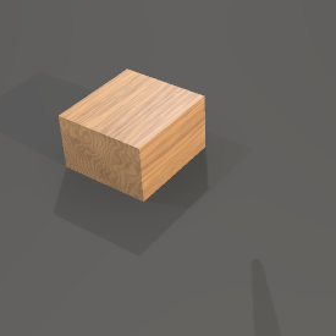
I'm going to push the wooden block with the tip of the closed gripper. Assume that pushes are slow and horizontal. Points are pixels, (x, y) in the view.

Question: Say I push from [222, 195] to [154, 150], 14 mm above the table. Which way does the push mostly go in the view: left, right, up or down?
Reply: left

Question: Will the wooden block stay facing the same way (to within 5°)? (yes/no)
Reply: yes
